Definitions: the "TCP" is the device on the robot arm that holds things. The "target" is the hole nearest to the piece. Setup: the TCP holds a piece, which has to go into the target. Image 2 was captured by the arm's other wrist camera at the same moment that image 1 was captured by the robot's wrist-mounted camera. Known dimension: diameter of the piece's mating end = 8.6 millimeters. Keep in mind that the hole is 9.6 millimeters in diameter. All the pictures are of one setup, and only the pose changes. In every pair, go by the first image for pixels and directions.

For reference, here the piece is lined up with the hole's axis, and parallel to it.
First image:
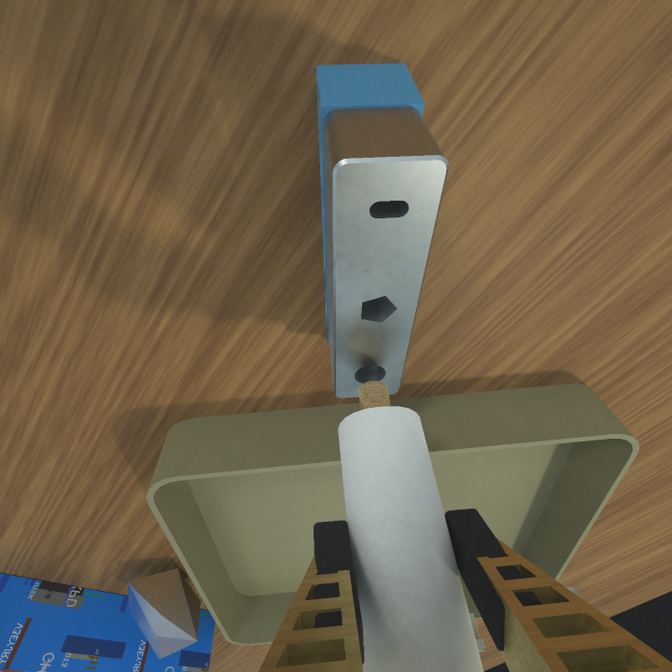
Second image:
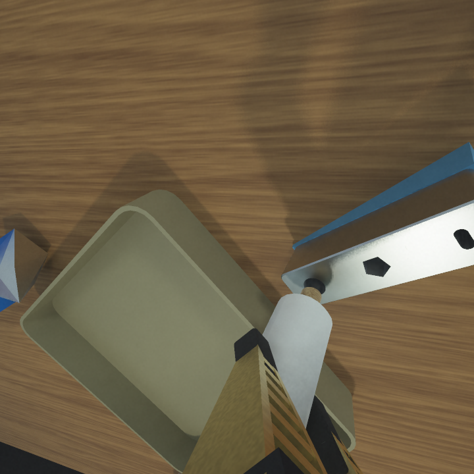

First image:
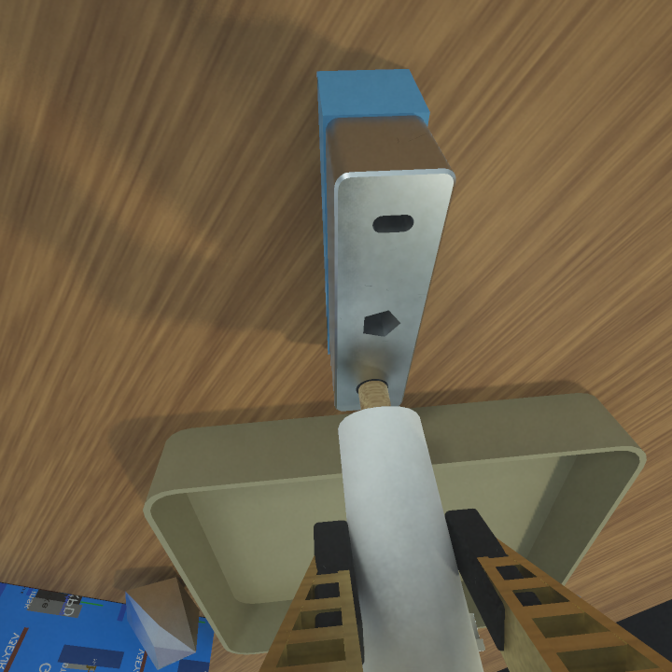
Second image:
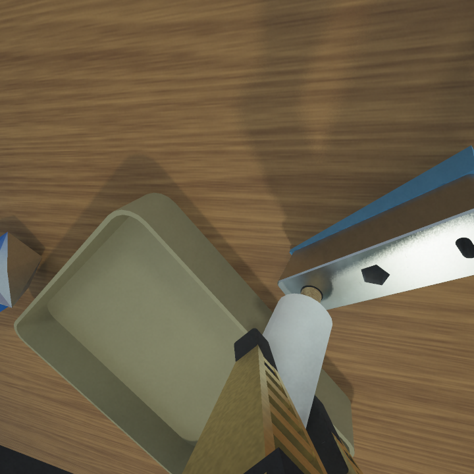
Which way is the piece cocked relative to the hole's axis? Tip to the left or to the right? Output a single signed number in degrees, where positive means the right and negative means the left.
0
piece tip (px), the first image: (372, 388)
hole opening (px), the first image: (372, 388)
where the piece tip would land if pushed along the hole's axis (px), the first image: (372, 388)

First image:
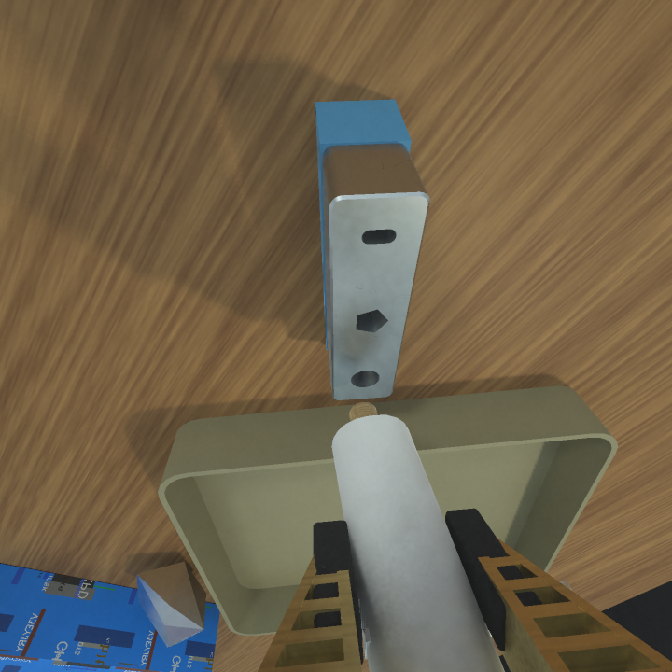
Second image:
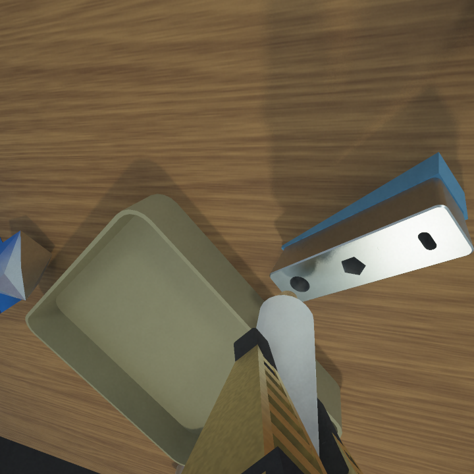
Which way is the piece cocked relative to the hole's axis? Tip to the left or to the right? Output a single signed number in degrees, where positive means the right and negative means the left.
-5
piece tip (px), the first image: (362, 412)
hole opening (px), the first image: (365, 379)
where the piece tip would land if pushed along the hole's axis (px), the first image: (358, 381)
